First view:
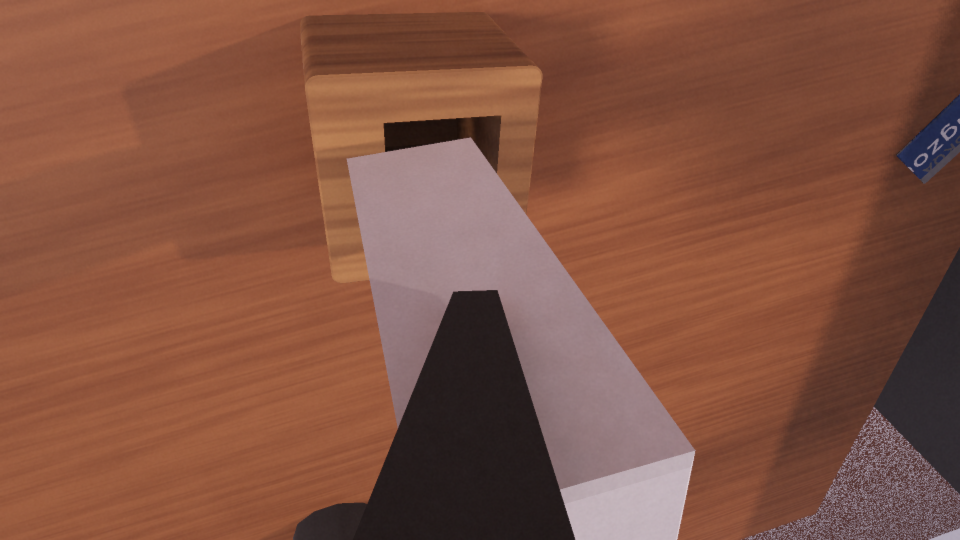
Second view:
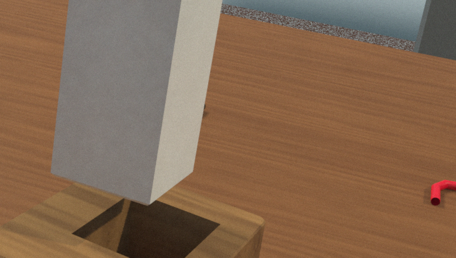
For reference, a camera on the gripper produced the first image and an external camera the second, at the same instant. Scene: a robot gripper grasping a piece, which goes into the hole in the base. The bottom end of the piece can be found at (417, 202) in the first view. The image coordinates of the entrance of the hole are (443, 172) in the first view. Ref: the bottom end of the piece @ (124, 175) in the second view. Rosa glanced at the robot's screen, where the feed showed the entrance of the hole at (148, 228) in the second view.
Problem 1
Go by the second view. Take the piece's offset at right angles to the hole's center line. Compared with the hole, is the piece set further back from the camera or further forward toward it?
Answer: Further back
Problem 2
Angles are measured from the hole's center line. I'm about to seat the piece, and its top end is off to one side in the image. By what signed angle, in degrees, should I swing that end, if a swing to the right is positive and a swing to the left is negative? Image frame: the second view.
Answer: -3°
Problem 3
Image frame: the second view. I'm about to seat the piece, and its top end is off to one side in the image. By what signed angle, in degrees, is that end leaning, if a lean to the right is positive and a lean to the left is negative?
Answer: 3°
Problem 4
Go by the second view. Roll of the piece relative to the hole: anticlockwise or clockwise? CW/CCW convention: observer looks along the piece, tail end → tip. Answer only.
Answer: Anticlockwise
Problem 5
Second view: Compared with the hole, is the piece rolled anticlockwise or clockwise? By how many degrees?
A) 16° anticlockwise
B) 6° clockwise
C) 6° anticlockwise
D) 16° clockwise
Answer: C
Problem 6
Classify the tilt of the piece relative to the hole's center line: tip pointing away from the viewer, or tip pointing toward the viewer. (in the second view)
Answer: Toward
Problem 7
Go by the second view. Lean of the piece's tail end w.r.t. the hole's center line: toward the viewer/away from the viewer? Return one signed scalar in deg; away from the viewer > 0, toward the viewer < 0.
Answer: 5
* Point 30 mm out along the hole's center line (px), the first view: (465, 223)
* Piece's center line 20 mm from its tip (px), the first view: (430, 234)
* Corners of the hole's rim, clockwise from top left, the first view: (383, 122), (501, 115), (494, 214), (389, 225)
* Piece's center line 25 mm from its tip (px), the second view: (134, 104)
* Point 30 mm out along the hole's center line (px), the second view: (157, 148)
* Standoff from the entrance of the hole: 16.3 mm
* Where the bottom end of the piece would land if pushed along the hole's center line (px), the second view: (121, 217)
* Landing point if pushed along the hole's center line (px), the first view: (408, 175)
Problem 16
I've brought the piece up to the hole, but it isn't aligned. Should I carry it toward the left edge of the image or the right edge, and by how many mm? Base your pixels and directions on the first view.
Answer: The right edge, 10.7 mm
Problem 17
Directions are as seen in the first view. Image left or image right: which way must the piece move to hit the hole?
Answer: Image right
